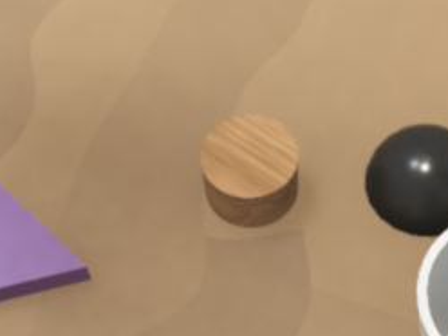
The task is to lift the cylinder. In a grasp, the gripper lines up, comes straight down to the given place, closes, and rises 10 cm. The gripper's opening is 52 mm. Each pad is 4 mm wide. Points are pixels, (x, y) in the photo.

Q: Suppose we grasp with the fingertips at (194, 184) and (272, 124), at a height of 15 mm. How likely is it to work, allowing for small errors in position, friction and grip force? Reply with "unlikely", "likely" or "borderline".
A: borderline
